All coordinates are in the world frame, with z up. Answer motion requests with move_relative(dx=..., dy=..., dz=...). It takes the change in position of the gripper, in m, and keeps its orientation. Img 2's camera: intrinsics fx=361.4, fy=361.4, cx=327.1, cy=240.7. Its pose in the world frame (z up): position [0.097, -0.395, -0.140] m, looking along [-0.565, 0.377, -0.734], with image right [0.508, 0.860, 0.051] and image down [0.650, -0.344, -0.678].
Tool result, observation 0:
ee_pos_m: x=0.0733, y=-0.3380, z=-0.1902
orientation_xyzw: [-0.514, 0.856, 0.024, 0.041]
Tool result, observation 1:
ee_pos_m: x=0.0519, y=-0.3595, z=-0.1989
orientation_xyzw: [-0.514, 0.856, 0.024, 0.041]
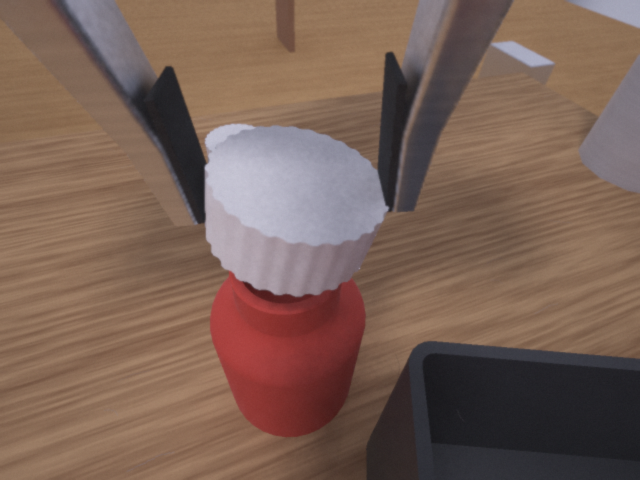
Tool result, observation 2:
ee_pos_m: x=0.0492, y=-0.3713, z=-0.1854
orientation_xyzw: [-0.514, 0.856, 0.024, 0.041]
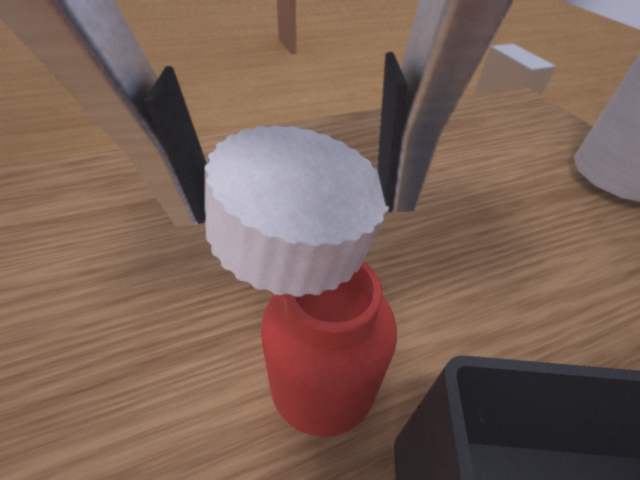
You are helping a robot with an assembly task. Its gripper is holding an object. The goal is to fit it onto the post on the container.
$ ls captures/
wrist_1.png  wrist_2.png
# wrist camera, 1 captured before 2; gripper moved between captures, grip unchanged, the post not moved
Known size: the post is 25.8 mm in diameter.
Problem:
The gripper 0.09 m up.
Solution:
move_relative(dx=0.0000, dy=0.0000, dz=0.0900)
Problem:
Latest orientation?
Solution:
[-0.514, 0.856, 0.024, 0.041]
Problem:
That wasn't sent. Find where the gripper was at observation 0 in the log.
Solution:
x=0.0733, y=-0.3380, z=-0.1902
